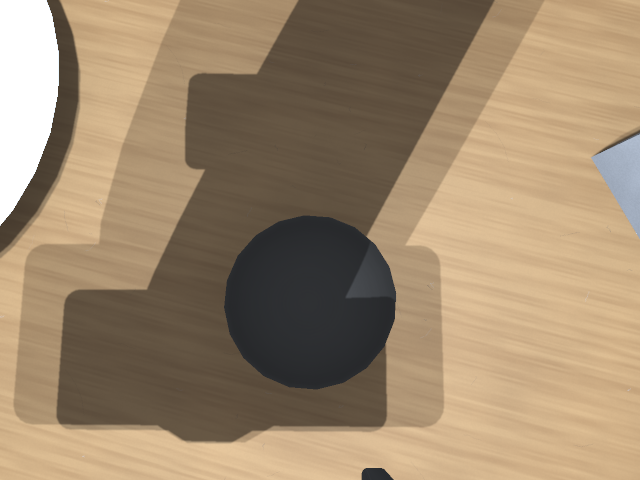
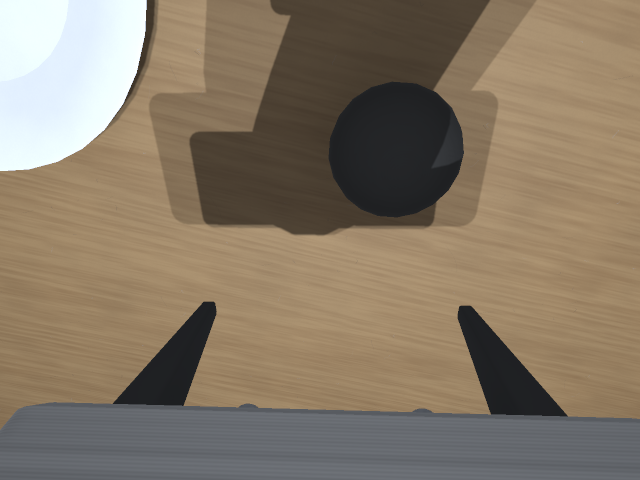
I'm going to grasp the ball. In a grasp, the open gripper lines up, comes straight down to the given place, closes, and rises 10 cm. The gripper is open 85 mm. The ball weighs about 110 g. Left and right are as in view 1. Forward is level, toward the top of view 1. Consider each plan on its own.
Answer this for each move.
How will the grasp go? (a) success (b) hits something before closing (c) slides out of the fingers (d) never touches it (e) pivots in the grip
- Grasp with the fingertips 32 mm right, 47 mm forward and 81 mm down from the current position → c
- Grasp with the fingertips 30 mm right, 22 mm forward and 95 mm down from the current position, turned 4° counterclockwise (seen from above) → a
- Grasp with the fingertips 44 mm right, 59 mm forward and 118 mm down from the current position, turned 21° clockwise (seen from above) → c
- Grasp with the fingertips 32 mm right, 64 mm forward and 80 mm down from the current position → d
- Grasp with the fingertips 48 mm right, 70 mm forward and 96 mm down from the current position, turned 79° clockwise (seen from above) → b
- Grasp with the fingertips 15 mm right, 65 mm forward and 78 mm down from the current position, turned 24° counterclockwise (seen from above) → d
